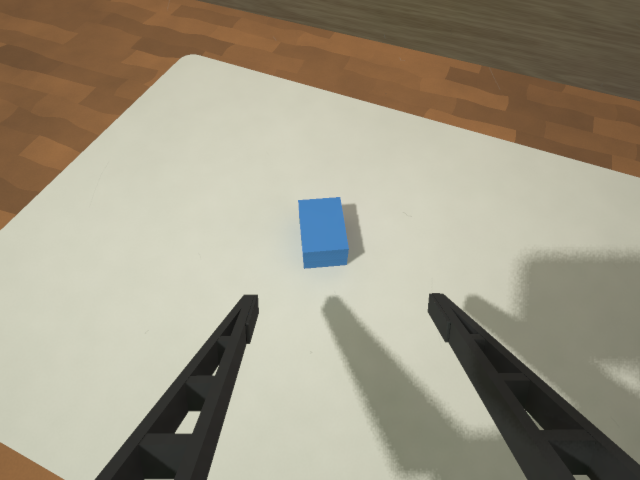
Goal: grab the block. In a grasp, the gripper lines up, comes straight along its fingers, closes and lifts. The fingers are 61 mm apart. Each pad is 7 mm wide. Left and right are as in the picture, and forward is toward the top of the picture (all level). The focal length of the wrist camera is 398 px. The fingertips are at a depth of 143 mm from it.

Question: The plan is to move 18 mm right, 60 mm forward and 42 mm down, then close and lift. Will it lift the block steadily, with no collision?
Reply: No

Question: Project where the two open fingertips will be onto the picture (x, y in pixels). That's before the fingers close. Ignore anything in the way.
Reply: [312, 231] and [426, 230]
